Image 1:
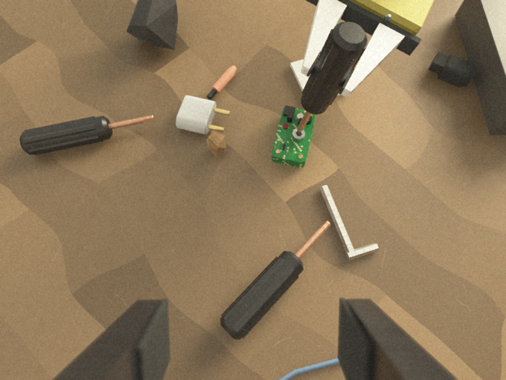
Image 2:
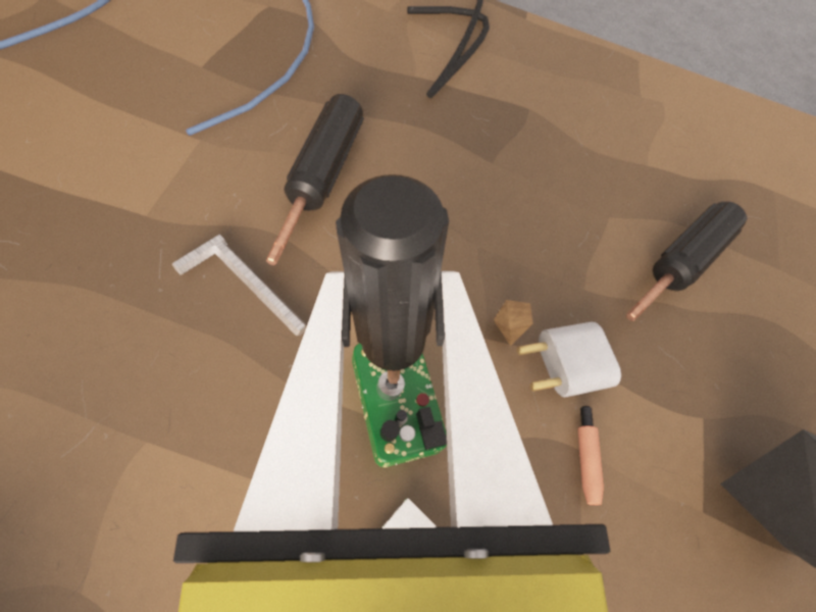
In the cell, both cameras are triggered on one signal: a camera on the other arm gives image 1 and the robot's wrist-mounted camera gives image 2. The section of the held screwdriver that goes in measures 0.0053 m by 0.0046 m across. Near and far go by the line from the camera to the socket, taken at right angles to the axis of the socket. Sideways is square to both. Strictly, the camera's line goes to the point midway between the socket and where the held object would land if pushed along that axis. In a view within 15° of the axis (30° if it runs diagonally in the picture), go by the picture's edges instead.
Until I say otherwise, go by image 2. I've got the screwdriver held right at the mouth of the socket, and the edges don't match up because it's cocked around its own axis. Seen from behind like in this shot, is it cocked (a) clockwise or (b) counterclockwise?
a
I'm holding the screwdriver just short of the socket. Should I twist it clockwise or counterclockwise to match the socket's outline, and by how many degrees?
Counterclockwise, 13.9 degrees.
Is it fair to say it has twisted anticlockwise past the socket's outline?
No
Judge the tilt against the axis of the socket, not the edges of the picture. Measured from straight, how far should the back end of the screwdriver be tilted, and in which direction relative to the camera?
5.7°, away from the camera
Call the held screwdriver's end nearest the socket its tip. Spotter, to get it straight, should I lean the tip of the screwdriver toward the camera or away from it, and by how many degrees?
Toward the camera, 5.7°
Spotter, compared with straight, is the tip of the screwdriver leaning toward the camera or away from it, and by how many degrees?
Away from the camera, 5.7°
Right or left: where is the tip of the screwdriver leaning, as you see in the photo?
right
